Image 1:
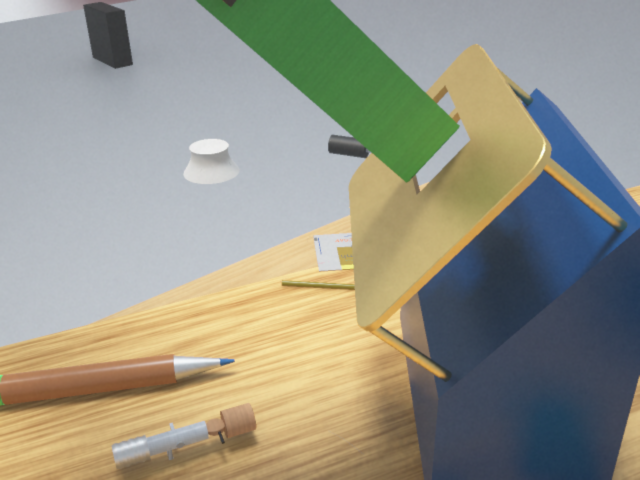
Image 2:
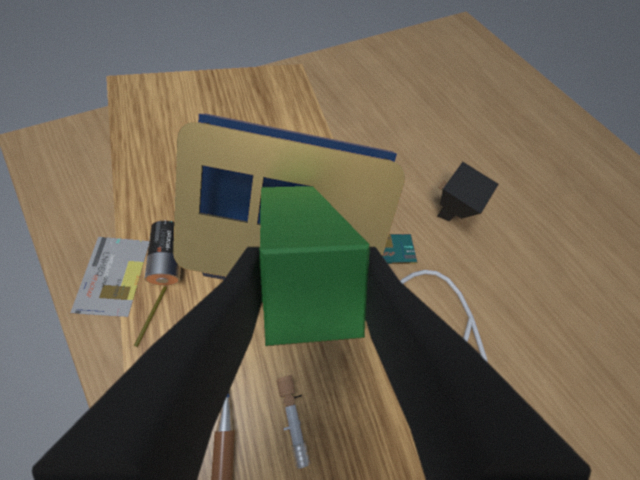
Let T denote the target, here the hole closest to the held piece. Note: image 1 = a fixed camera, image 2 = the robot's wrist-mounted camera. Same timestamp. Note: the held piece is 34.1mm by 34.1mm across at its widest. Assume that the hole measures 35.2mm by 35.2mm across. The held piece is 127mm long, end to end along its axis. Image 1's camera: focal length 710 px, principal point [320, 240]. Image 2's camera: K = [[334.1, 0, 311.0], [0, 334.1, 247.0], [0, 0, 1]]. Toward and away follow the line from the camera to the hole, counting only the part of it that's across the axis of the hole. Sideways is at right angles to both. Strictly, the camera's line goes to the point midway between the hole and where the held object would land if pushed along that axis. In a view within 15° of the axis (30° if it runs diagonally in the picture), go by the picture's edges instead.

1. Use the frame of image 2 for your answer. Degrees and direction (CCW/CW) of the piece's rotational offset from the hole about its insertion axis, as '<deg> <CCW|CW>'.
11 CCW
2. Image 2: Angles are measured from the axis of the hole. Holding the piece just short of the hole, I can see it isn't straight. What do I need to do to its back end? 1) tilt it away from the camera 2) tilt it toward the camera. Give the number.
1
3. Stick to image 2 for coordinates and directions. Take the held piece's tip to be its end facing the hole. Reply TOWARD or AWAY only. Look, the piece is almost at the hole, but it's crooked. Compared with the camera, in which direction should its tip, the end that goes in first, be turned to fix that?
TOWARD
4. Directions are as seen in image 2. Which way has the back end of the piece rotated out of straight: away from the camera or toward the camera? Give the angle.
Toward the camera, 6°
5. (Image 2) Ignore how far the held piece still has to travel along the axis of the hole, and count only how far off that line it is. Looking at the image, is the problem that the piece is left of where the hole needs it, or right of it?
It's right of it.
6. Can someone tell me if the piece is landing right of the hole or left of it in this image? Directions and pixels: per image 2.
It's landing right of it.
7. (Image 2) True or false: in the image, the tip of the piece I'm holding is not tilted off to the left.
False
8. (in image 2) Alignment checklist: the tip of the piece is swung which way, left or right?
left
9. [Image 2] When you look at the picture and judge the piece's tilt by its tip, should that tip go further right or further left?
The tip should go further right.
